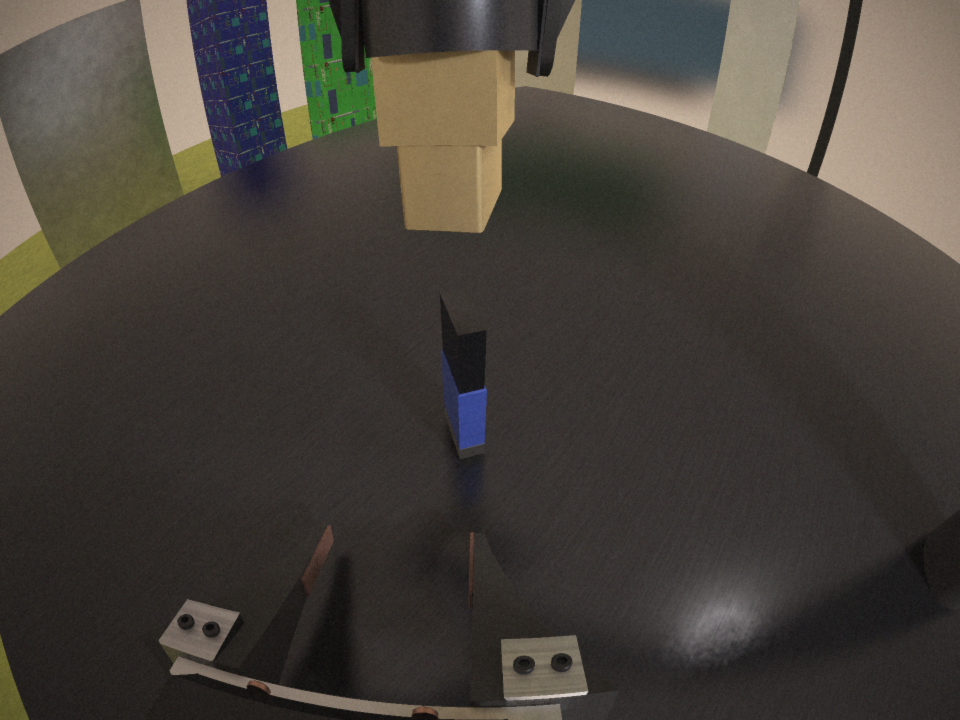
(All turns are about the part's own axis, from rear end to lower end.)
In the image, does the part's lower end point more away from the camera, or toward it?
away
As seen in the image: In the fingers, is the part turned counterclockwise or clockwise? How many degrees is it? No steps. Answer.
clockwise, 17°
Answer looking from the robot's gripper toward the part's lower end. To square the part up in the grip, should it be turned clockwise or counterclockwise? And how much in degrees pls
counterclockwise, 17°
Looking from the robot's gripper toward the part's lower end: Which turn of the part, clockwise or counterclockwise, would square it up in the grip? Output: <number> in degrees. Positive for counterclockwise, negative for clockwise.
17
